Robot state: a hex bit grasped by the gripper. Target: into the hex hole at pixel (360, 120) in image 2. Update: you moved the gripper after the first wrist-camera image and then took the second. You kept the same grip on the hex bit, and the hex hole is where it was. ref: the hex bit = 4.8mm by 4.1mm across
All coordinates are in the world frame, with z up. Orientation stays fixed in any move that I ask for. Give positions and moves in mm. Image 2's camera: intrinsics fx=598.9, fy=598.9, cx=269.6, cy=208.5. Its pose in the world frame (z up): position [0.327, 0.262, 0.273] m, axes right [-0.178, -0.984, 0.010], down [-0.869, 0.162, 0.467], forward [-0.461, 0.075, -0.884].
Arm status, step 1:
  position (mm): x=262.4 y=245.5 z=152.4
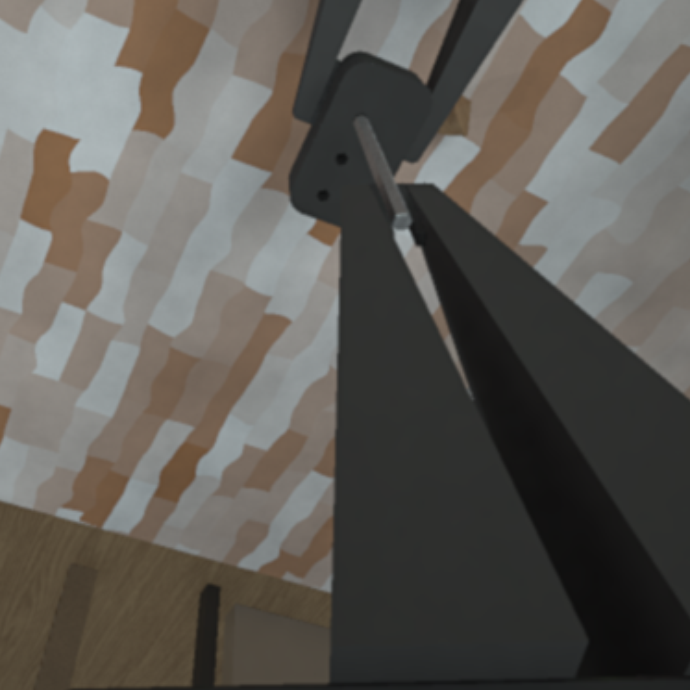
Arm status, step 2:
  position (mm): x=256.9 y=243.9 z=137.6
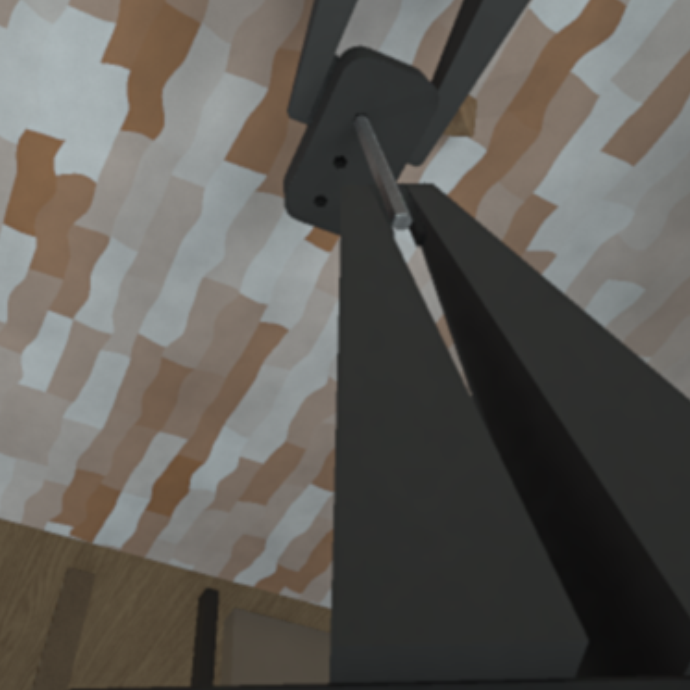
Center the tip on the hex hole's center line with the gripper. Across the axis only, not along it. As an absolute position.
x=256.9 y=243.8 z=137.6
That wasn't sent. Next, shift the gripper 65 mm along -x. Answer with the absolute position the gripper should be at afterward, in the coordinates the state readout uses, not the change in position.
x=191.9 y=243.9 z=137.6
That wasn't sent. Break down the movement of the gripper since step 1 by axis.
x=-5.5 y=-1.6 z=-14.8
